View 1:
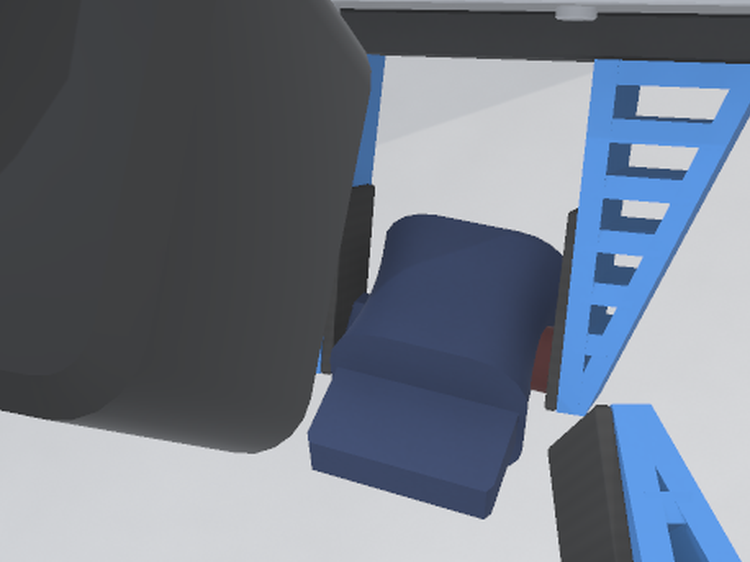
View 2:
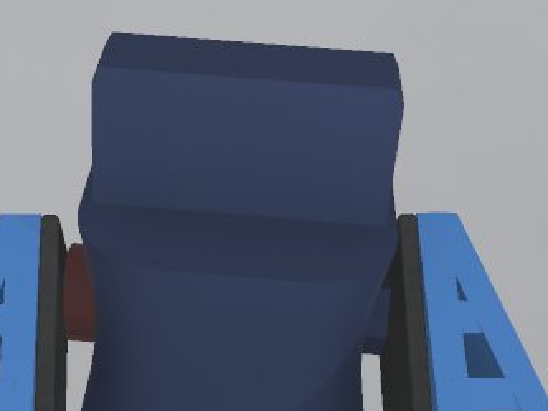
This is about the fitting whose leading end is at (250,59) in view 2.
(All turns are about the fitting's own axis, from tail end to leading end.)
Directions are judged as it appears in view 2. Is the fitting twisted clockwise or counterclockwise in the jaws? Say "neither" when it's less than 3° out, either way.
clockwise

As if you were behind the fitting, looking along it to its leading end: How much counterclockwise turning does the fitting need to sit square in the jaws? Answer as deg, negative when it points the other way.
-7

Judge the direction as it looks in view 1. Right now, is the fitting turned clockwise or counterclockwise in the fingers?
clockwise
